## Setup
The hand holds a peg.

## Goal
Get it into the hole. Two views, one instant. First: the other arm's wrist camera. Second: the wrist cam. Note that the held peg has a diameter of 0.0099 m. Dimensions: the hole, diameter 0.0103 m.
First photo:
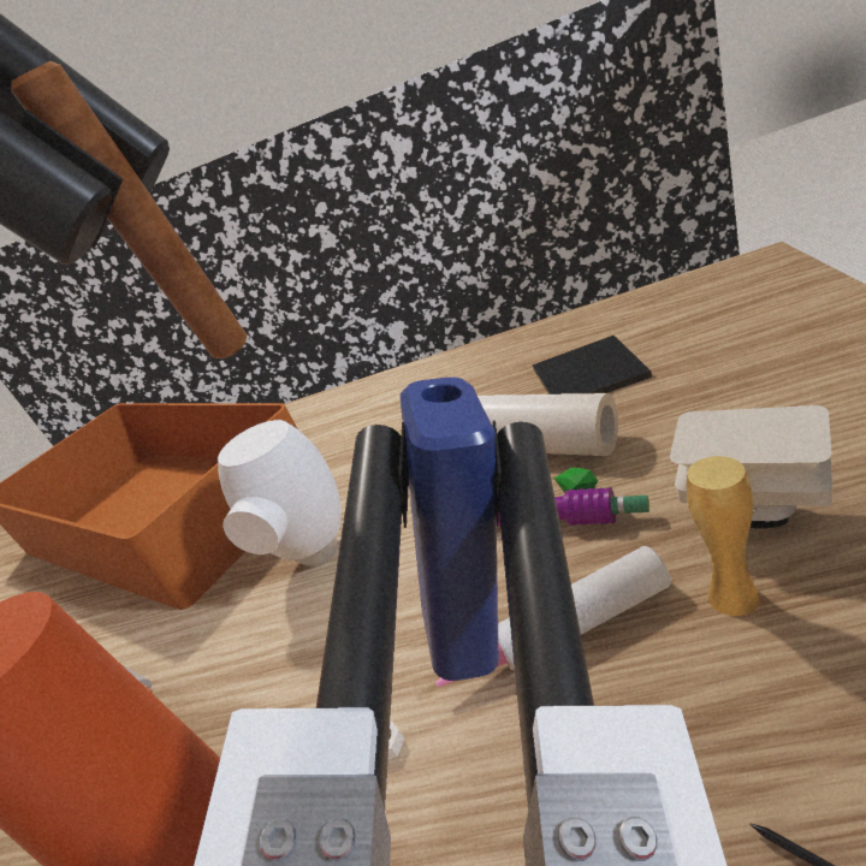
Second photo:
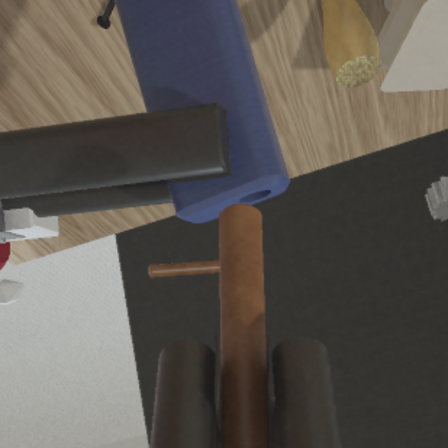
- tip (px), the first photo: (231, 348)
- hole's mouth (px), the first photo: (441, 392)
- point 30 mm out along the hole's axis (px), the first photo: (433, 273)
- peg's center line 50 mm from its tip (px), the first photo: (85, 146)
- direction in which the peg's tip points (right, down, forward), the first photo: [0.37, 0.70, 0.61]
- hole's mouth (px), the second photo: (255, 197)
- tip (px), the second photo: (240, 211)
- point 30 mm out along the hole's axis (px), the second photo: (283, 292)
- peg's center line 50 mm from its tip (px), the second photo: (245, 421)
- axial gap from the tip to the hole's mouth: 14.7 mm
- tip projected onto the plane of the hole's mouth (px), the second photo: (222, 152)
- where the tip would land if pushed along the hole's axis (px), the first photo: (244, 402)
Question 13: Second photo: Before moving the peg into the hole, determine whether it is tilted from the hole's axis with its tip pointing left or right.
right
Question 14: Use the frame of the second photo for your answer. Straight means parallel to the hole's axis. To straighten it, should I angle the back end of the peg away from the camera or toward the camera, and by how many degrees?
Away from the camera, 17 degrees
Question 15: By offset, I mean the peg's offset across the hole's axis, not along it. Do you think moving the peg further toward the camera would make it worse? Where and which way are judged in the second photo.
Yes
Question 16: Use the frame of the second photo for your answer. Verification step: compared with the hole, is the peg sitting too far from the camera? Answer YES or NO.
NO
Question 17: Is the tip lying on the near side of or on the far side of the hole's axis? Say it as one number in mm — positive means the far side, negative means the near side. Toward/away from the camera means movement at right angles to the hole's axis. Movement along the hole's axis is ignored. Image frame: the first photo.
10.8
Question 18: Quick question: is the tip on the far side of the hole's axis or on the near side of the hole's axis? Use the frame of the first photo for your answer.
far side
